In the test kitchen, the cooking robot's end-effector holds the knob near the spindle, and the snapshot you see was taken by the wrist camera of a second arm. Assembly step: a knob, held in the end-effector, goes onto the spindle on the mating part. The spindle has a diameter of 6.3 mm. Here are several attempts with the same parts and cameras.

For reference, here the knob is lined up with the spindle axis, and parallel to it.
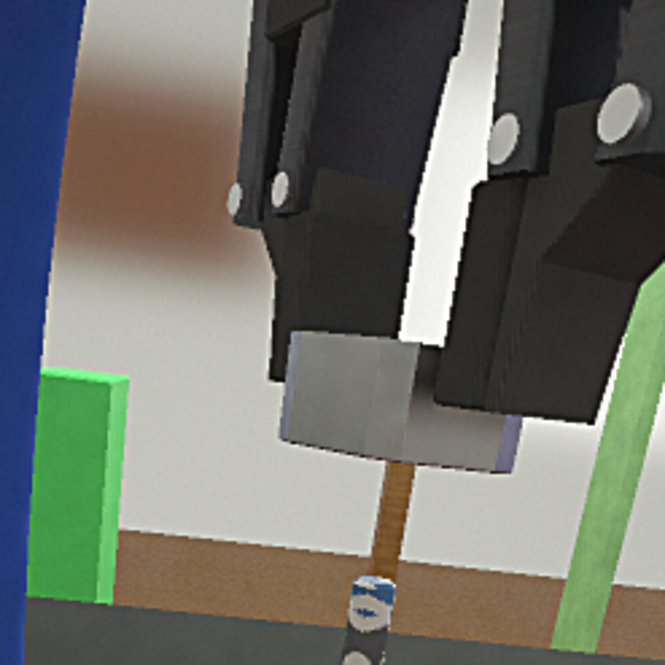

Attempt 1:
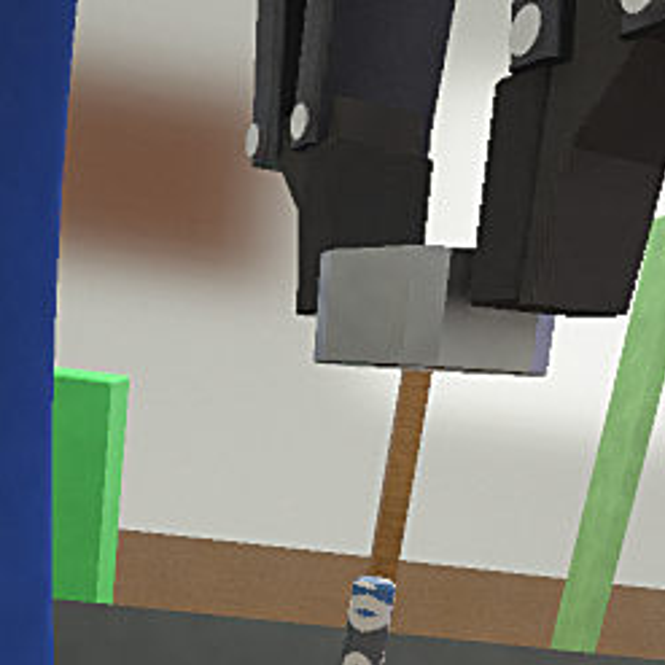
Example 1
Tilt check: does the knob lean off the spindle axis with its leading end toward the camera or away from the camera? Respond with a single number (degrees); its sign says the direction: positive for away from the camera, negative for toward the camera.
1
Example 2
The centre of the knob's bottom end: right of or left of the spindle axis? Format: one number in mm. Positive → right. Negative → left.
2.6

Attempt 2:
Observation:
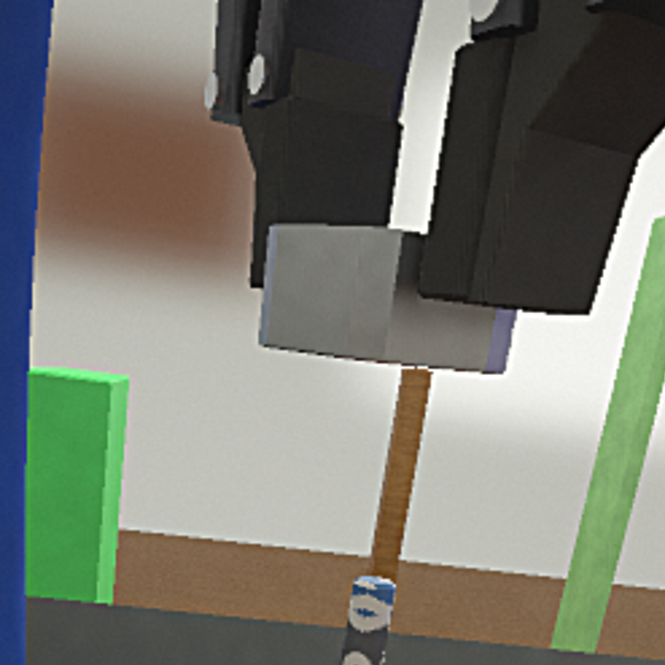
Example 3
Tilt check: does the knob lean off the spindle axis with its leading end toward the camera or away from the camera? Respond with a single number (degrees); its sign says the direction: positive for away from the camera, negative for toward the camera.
3
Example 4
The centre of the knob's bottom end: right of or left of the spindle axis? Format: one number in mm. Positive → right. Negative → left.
-3.9

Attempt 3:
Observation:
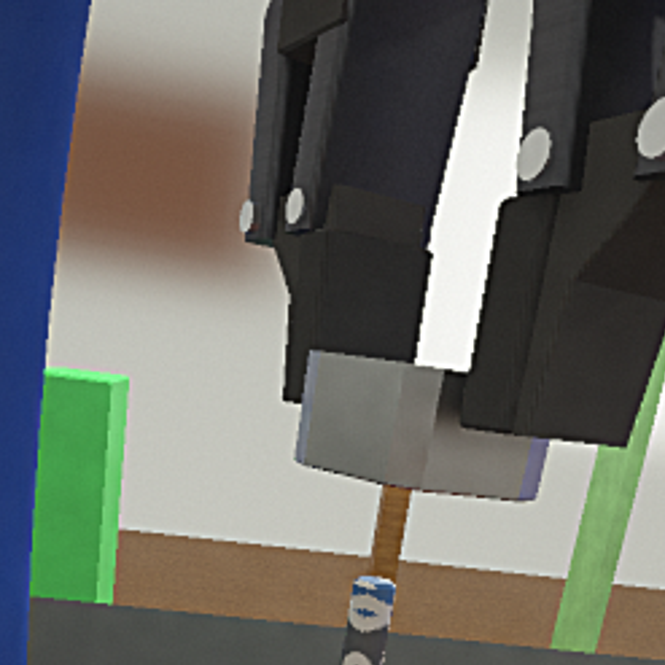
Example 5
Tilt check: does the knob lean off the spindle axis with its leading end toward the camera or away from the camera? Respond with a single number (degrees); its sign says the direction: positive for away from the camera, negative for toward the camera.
1
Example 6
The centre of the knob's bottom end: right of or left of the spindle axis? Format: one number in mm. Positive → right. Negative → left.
3.1

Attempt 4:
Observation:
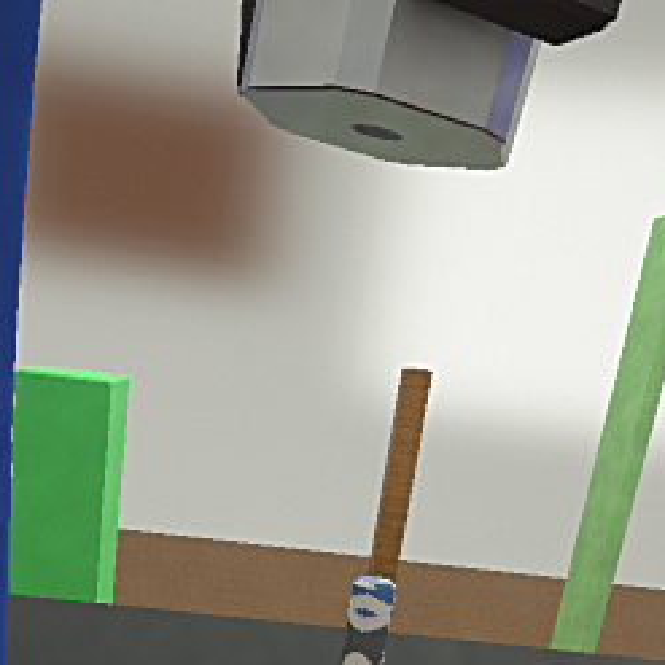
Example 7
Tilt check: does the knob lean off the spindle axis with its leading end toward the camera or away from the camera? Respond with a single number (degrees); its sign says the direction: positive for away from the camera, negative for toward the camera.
2
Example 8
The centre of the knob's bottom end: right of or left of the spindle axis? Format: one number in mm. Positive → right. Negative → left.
-9.3

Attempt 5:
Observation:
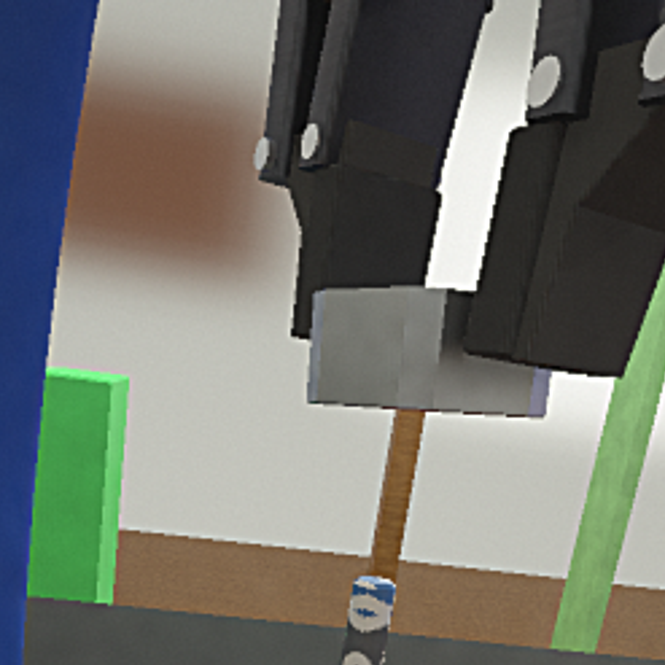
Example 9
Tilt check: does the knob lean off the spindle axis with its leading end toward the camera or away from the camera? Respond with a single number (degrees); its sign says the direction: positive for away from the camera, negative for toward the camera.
-1
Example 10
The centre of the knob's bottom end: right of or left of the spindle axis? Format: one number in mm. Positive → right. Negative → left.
2.9

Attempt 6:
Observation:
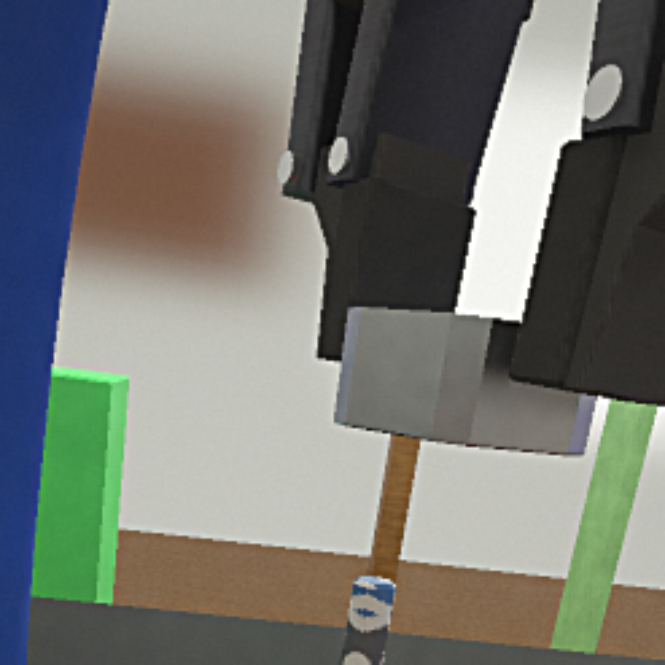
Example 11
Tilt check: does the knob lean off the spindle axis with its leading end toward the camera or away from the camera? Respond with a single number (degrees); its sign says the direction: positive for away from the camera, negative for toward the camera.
1
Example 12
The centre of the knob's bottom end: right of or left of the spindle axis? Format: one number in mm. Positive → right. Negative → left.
7.7

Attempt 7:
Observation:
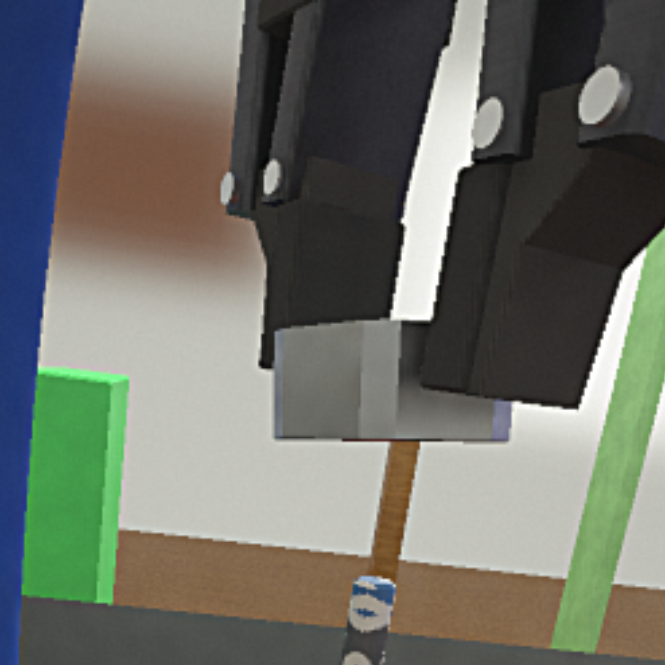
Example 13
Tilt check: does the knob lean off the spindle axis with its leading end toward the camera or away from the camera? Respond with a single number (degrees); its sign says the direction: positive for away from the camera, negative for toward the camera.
-3
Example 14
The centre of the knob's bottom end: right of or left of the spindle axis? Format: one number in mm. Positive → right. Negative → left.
-0.9
